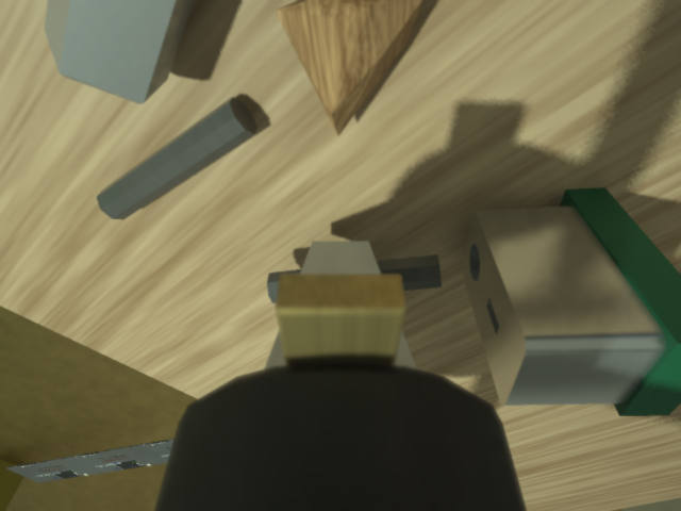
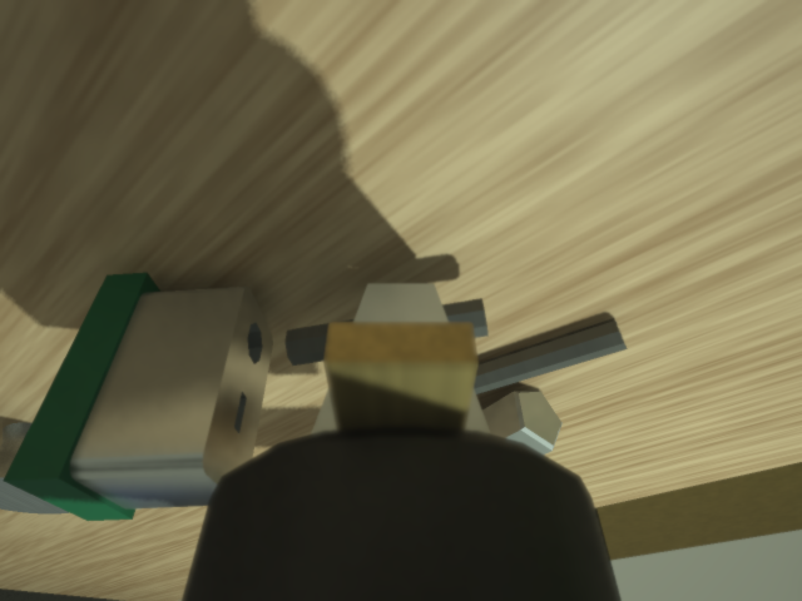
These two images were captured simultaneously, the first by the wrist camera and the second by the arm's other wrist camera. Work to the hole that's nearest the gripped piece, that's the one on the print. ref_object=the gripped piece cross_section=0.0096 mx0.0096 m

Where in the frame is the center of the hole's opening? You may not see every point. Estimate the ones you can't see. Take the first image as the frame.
(474, 262)

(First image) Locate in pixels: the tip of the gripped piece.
(439, 270)

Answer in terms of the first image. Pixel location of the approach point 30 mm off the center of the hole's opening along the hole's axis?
(374, 266)

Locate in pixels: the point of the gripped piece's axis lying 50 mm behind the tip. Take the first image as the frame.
(279, 286)

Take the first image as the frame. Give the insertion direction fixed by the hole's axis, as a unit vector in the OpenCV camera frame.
[1.00, -0.04, -0.06]

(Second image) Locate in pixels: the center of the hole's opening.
(255, 343)

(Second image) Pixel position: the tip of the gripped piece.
(292, 347)

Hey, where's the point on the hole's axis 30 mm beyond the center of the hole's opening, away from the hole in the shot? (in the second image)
(363, 337)

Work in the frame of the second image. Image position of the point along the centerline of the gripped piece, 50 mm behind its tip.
(476, 318)

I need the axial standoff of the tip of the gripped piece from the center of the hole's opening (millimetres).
10.8 mm

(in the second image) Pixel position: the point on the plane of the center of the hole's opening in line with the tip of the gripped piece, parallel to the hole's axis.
(253, 349)

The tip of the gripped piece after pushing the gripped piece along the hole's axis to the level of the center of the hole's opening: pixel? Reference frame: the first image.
(476, 269)

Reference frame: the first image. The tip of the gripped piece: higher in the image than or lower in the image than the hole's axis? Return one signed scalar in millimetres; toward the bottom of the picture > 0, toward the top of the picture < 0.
2.1

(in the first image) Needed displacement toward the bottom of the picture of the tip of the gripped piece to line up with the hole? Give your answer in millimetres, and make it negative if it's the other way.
-2.1

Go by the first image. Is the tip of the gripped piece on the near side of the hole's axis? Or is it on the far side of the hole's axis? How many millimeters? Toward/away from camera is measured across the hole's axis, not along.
Near side, 1.4 mm

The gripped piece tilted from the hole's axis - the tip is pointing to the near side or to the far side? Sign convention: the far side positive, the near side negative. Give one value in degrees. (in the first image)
-6

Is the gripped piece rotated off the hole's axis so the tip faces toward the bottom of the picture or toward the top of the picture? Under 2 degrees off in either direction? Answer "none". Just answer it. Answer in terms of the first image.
Up

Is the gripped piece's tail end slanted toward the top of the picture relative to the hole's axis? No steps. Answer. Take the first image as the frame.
No

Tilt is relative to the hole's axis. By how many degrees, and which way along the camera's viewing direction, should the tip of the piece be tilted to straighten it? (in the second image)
5° toward the camera

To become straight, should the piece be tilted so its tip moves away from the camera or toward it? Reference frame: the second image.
It should be tilted so its tip moves toward the camera.
